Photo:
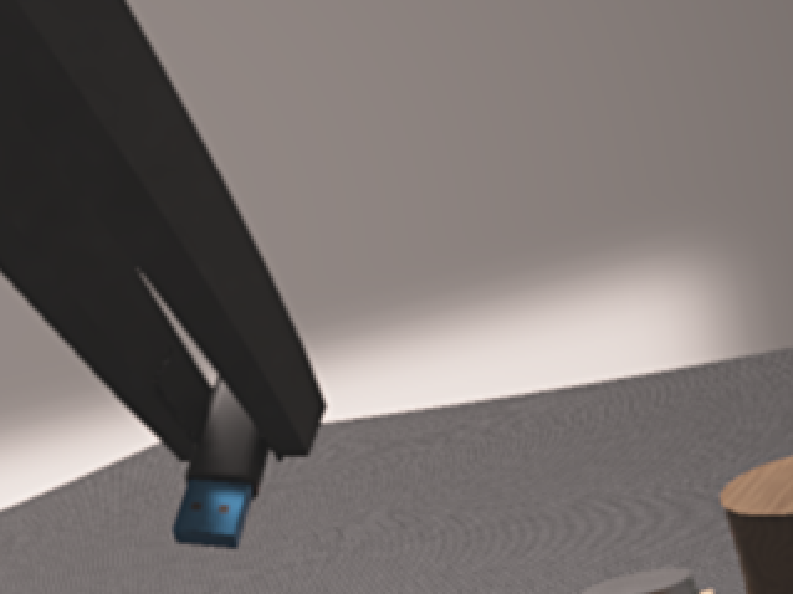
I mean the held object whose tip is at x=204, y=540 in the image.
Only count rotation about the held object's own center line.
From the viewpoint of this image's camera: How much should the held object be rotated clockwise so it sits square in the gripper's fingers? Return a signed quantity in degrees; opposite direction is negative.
-18
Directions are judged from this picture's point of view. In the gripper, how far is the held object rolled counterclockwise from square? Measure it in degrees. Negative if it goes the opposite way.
-18
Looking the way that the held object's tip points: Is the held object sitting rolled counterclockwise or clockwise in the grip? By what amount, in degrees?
18 degrees counterclockwise
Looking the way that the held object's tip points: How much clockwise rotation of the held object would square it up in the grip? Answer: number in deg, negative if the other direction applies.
18
